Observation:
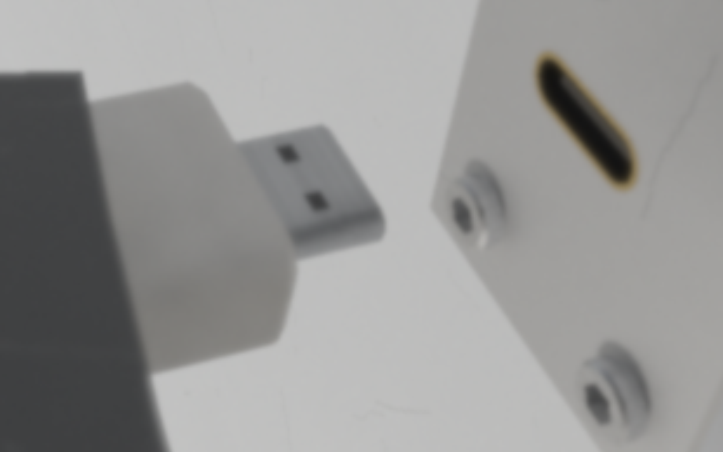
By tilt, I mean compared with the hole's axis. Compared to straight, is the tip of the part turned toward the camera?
No
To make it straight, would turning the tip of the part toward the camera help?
Yes
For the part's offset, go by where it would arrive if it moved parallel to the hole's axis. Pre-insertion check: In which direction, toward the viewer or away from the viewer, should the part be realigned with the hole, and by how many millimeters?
Toward the viewer, 4.5 mm
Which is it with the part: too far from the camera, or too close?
Too far from the camera, 4.5 mm.
